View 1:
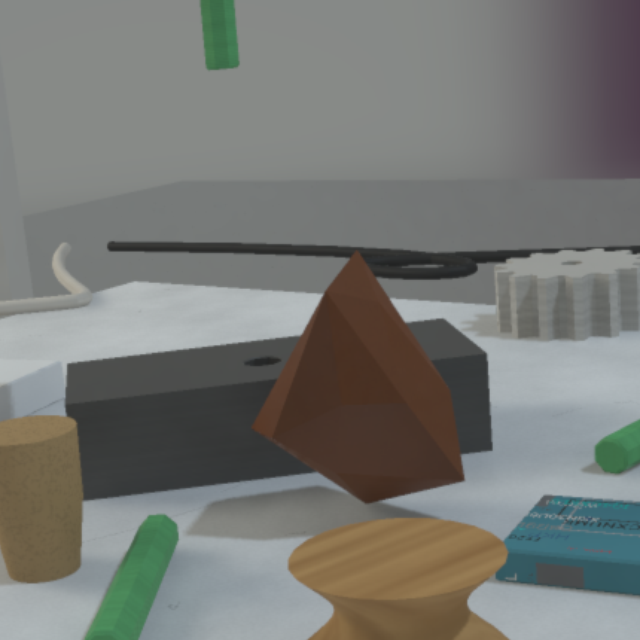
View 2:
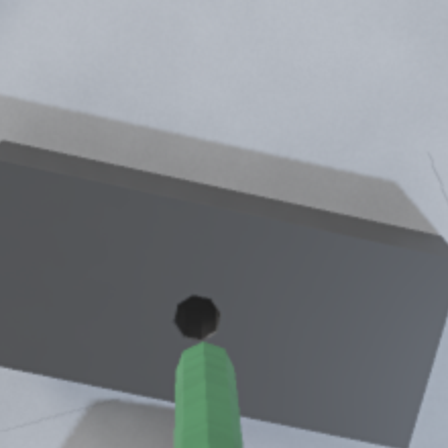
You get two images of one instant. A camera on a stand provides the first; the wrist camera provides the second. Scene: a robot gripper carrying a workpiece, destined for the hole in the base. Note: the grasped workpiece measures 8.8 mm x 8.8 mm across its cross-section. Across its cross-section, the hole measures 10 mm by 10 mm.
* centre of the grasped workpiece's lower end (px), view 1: (223, 68)
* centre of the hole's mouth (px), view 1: (262, 360)
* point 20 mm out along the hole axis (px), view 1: (255, 288)
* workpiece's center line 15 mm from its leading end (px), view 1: (217, 10)
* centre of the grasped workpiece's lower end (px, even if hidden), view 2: (204, 368)
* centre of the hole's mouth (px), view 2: (197, 318)
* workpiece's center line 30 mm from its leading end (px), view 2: (208, 437)
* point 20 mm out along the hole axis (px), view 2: (196, 344)
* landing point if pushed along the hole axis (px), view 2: (203, 256)
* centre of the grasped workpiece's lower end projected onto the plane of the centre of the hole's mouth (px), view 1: (250, 350)
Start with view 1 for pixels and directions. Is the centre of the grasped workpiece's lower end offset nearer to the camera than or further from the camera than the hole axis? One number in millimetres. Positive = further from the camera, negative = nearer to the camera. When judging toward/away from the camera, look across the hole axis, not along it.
14.1
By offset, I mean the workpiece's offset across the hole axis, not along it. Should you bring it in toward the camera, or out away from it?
In toward the camera
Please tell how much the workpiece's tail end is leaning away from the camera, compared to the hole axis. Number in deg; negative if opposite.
0
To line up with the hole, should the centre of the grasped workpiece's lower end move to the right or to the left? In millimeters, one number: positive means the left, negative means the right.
-3.0
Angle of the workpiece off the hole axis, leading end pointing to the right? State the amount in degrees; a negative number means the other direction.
-1
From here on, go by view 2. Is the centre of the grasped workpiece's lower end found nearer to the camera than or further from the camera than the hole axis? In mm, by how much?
nearer, 14.3 mm
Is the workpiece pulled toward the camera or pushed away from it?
pulled
